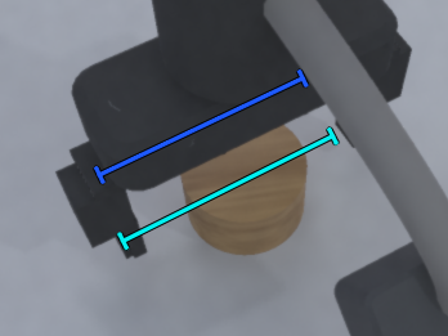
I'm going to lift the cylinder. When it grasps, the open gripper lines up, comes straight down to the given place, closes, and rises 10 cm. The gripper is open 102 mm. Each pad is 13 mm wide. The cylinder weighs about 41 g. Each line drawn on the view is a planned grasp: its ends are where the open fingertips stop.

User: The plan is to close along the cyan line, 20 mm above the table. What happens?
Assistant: It's held firmly, and lifts cleanly.
